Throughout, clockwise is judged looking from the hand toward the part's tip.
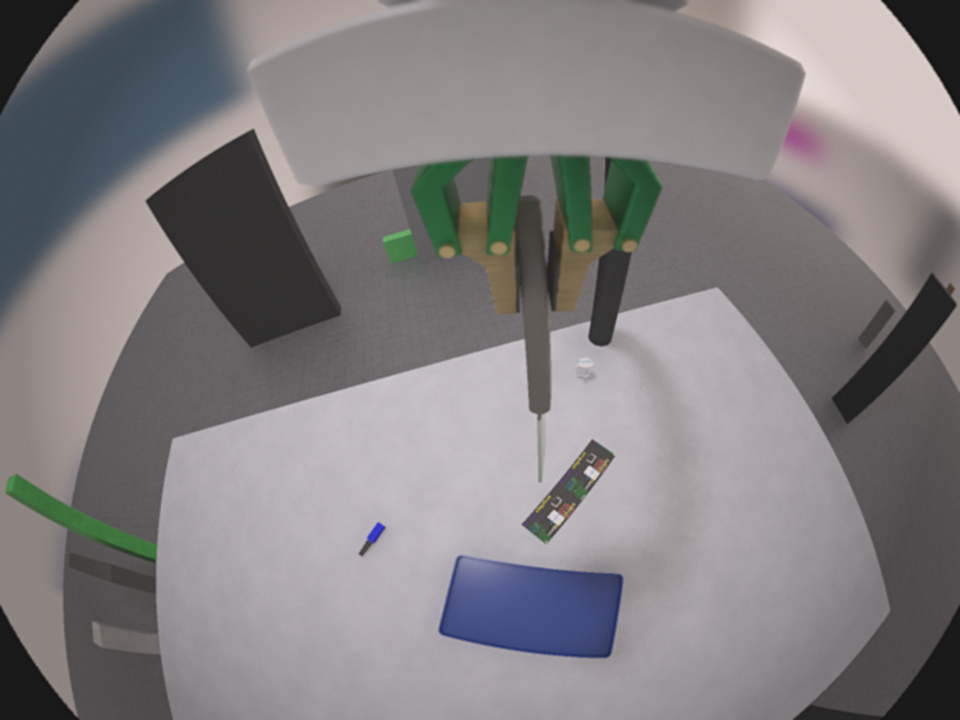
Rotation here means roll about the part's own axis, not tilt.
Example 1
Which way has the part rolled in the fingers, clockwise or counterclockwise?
Clockwise
